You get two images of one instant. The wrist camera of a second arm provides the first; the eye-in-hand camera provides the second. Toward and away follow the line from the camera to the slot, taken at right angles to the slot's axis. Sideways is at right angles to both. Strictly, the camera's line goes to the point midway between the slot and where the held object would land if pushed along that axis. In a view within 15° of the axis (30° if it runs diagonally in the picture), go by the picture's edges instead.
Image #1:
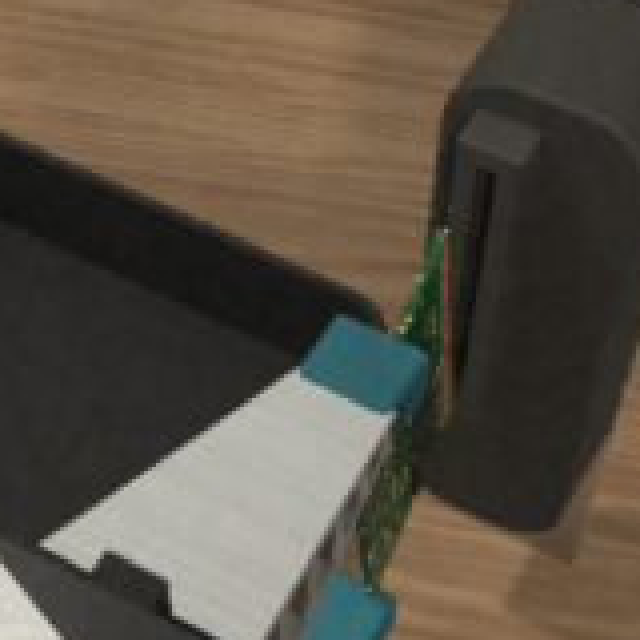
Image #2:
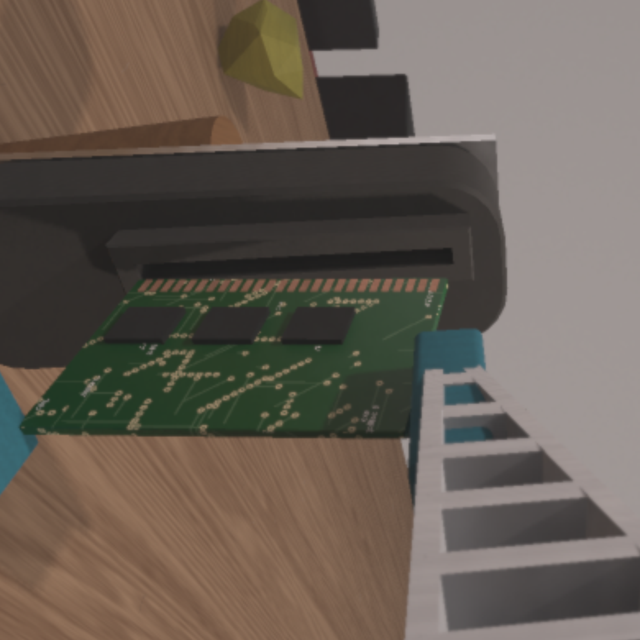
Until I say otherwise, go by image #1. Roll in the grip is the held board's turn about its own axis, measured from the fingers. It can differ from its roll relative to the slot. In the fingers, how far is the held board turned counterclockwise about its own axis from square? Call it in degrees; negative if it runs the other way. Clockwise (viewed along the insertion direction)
3
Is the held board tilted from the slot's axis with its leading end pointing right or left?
left
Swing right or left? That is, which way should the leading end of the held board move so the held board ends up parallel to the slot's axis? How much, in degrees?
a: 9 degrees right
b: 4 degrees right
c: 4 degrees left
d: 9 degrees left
a
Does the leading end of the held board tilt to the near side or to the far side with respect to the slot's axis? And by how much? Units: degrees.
8 degrees to the near side
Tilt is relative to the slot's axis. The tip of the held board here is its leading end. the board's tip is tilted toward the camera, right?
yes
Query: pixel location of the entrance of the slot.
[467, 295]
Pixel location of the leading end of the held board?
[445, 327]
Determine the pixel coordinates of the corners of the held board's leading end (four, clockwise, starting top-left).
[438, 230], [448, 233], [450, 408], [442, 406]
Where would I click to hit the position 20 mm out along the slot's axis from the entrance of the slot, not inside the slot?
[409, 383]
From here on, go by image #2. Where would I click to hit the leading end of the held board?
[292, 282]
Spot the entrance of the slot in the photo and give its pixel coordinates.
[298, 264]
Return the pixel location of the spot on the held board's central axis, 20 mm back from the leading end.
[252, 354]
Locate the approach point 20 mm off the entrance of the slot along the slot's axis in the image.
[278, 317]
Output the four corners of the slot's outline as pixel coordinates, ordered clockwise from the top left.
[134, 264], [452, 247], [453, 264], [140, 281]
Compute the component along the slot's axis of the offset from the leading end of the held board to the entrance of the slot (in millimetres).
7.6
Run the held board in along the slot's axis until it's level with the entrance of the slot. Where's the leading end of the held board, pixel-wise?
[299, 263]
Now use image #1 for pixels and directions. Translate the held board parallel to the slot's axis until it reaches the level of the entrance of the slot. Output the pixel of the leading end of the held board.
[466, 294]
